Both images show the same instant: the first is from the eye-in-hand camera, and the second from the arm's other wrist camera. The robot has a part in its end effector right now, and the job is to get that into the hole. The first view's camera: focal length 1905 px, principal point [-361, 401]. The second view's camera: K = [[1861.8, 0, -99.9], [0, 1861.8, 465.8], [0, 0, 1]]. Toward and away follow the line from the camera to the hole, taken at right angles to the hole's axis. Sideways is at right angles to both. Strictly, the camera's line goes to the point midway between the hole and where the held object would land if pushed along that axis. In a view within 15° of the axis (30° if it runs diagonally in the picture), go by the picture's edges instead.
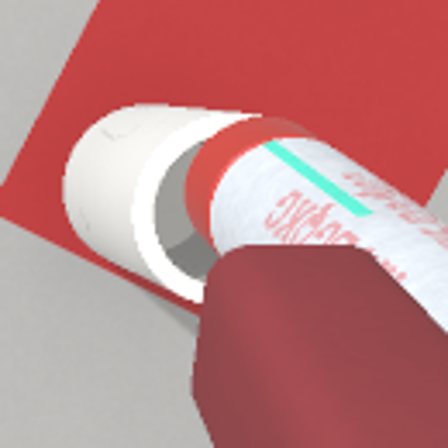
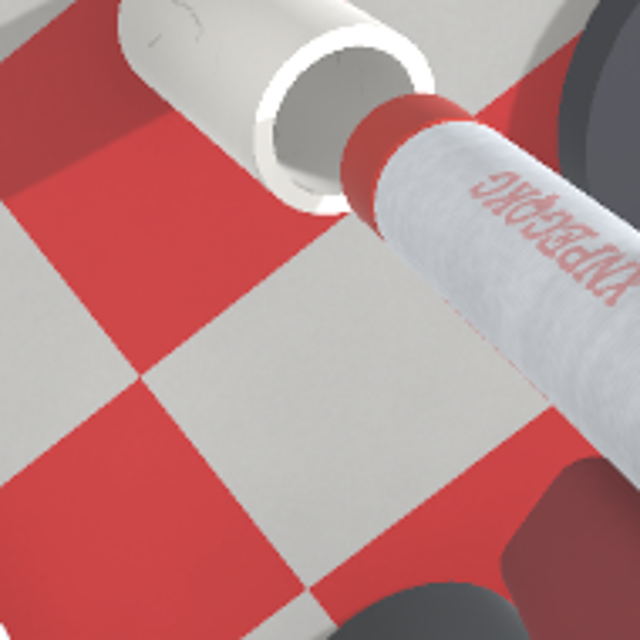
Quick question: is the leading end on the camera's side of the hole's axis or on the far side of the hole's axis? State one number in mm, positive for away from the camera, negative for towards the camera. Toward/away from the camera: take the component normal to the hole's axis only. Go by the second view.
3

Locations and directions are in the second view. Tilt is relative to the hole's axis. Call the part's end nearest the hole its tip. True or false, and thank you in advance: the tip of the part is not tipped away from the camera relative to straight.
False

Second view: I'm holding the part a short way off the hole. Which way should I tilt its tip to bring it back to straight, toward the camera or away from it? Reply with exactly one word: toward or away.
toward
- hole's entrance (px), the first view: [230, 210]
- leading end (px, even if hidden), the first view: [253, 184]
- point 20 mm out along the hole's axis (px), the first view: [304, 231]
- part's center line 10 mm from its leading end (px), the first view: [289, 214]
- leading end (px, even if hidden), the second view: [405, 160]
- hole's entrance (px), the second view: [345, 122]
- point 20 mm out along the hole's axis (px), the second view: [467, 212]
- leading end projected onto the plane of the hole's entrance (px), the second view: [369, 133]
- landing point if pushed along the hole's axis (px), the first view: [231, 179]
